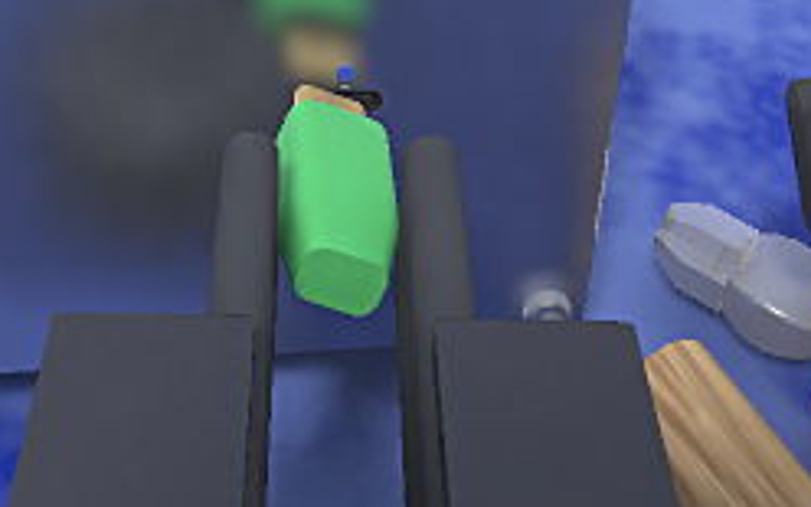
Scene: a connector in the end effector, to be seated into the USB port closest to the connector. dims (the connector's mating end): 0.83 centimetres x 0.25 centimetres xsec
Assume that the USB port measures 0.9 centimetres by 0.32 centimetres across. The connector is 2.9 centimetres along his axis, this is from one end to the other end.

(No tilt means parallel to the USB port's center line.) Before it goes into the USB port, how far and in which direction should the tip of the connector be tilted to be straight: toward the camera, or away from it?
10.5° toward the camera
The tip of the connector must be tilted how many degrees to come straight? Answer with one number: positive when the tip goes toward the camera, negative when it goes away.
+10.5°
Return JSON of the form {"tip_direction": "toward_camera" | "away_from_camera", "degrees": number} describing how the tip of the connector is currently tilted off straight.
{"tip_direction": "away_from_camera", "degrees": 10.5}
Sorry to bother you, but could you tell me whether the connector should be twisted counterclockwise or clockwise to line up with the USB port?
Counterclockwise
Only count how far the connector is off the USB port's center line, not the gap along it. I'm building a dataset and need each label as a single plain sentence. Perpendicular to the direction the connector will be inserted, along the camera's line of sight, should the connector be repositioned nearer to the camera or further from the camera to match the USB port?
It should be repositioned further from the camera.
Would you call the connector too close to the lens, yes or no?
Yes
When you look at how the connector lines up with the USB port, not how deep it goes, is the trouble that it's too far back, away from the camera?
No
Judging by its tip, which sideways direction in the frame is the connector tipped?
Right
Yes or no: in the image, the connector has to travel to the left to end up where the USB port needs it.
No
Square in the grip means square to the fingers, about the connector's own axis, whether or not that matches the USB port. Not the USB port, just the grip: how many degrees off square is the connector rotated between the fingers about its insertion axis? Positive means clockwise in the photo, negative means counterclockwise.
21.1°
